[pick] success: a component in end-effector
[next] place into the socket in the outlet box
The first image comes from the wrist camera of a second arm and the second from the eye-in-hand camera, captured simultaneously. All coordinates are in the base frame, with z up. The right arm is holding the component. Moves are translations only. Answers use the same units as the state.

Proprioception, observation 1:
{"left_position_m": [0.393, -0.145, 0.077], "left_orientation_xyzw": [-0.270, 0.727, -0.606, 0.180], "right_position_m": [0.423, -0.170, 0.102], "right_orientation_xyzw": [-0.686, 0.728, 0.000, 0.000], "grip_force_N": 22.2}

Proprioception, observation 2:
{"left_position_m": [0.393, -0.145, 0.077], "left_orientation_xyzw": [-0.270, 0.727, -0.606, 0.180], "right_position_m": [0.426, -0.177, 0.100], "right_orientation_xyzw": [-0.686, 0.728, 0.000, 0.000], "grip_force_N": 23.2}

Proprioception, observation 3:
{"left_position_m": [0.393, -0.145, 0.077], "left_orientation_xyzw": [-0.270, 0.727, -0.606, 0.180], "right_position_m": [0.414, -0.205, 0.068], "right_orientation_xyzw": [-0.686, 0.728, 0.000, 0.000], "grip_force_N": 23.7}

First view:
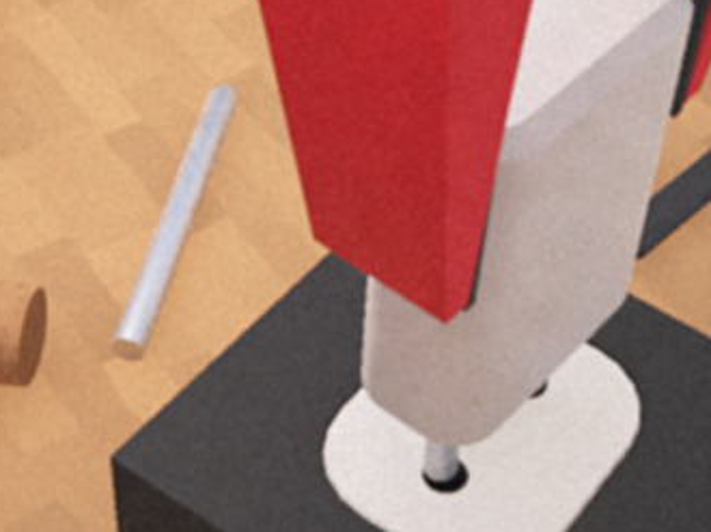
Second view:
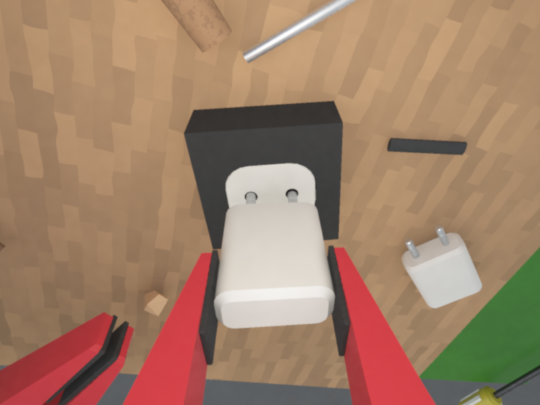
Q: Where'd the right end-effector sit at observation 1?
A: [0.423, -0.170, 0.102]

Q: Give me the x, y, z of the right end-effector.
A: [0.414, -0.205, 0.068]

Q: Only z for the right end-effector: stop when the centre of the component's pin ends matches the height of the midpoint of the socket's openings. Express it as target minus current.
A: [0.000, 0.000, 0.000]

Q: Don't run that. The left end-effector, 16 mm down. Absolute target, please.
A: [0.393, -0.145, 0.061]

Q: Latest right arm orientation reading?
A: [-0.686, 0.728, 0.000, 0.000]
